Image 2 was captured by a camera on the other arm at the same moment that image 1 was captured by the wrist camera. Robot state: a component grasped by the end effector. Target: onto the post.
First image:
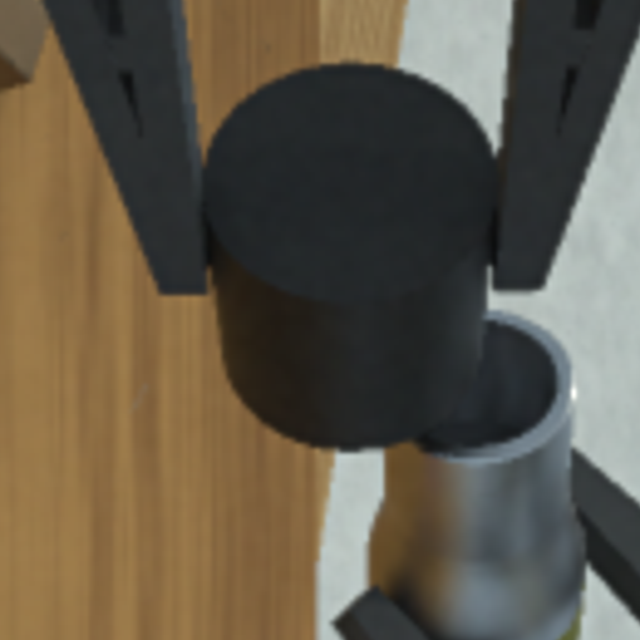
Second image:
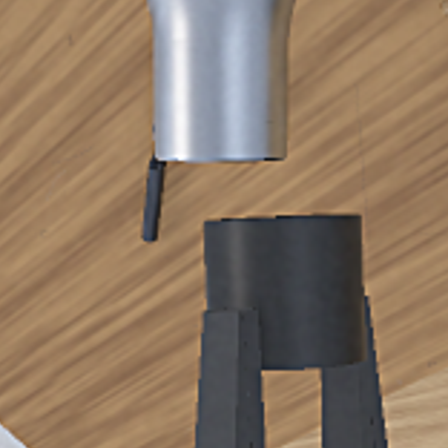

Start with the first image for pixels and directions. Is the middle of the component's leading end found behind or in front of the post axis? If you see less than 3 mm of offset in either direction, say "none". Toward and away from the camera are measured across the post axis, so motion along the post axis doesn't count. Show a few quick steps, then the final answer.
The first image: leading end at (351, 341), post at (477, 382)
The second image: leading end at (281, 217), post at (221, 159)
Let g be the gap along the axis, d the offset away from the first image's camera, and s the offset to the right in the first image
s ≈ -11.6 mm
In the first image it looks 3.7 mm out along the axis: 0.64 g + 0.77 d + 0.04 s = 3.7
In the second image it looks 8.6 mm out along the axis: 1.0 g - 0.02 d + 0.02 s = 8.6
Solving: g = 8.8 mm, d = -1.9 mm
Final answer: none
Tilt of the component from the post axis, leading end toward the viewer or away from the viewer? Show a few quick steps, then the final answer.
Leading end at (351, 341)
20 mm back along its center line: (350, 193)
If it were straight, that would be at (337, 175)
The difference has a component of 18.1 px toward the viewer
At about 9.03 px/mm, that's 18.1 / 9.03 = 2.0 mm
Its rear end leans asin(2.0 / 20) = 6° that way, so its leading end points away from the viewer
Final answer: Away
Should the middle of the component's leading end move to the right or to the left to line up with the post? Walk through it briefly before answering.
Leading end at (351, 341), post at (477, 382)
Gap along the axis ≈ 8.9 mm
Pushed straight on, it lands at (356, 404)
Its miss has a component of 121.1 px to the left
Scale that way ≈ 10.43 px/mm
Offset = 121.1 / 10.43 = 11.6 mm
Final answer: Right
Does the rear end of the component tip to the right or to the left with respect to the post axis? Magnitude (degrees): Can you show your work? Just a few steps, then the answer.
Leading end at (351, 341)
20 mm back along its center line: (350, 193)
If it were straight, that would be at (337, 175)
The difference has a component of 12.2 px to the right
At about 12.29 px/mm, that's 12.2 / 12.29 = 1.0 mm
Its rear end leans asin(1.0 / 20) = 3° that way, so its leading end points to the left
Final answer: 3 degrees right
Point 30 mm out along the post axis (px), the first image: (479, 139)
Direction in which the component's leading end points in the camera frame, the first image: [0.01, 0.37, 0.93]
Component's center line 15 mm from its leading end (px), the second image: (285, 315)
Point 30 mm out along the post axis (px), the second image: (221, 364)
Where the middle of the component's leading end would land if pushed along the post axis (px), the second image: (282, 158)
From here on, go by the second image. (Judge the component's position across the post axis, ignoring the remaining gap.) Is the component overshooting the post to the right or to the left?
right
